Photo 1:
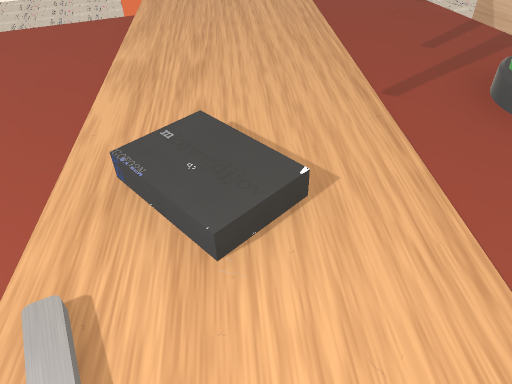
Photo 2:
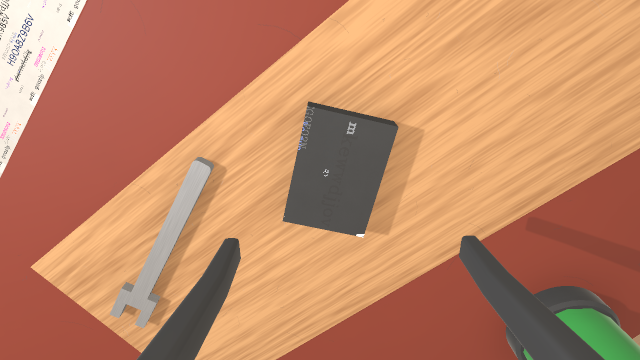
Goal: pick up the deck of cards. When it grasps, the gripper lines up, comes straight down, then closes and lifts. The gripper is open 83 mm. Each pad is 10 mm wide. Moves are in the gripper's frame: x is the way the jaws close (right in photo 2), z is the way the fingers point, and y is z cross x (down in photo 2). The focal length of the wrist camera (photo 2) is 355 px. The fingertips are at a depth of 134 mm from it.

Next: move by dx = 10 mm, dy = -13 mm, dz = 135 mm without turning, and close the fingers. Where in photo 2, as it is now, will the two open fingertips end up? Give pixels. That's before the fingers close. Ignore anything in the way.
(291, 128) and (407, 127)

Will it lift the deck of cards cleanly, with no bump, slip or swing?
Yes

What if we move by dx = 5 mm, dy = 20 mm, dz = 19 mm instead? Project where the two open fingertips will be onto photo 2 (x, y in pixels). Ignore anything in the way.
(263, 263) and (449, 261)

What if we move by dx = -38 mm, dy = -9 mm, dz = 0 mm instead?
(134, 229) and (359, 227)
